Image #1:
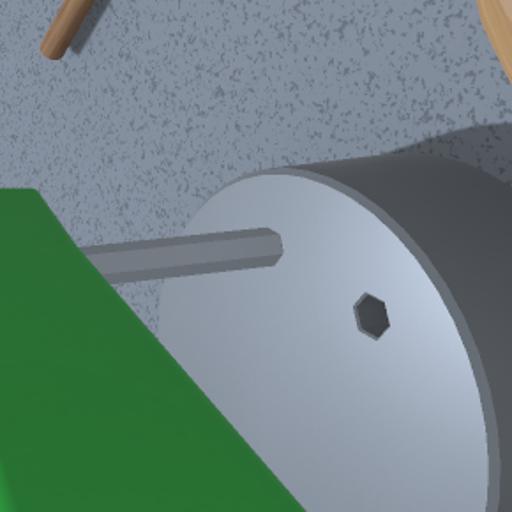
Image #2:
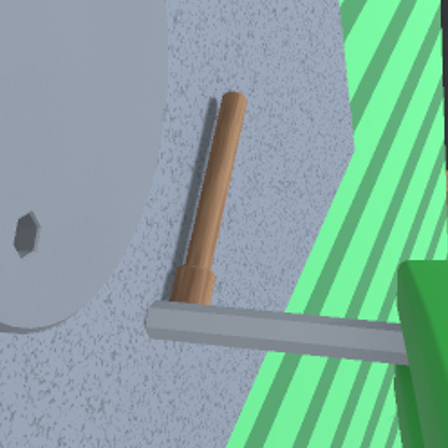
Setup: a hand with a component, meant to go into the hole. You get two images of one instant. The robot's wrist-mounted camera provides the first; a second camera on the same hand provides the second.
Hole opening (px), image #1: (371, 316)
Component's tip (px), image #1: (273, 246)
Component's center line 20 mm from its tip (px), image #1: (138, 261)
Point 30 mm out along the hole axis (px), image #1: (187, 347)
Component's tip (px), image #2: (150, 319)
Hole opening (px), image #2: (27, 236)
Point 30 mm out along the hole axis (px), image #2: (239, 260)
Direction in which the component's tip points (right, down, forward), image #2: [-0.97, -0.09, 0.23]
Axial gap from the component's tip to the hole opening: 15.6 mm
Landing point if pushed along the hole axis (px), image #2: (47, 305)
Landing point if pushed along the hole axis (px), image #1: (367, 232)
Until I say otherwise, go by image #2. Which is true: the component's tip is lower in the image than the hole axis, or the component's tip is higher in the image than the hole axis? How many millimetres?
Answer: Lower, 9.0 mm
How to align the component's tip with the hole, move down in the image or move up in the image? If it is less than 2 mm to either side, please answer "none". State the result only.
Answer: Up
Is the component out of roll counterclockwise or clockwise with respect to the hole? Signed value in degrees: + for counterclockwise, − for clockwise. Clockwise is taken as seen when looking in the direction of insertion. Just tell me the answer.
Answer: -1
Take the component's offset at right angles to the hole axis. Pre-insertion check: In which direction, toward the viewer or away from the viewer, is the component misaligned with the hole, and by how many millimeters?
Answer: Away from the viewer, 7.6 mm
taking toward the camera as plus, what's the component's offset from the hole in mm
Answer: -7.6 mm
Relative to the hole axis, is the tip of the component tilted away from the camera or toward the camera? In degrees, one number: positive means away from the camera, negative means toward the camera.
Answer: -4
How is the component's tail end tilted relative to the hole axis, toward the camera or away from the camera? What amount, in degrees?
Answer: Away, 4°
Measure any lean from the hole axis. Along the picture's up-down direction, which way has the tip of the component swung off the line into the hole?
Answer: Downward
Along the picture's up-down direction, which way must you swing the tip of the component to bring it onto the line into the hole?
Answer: Upward
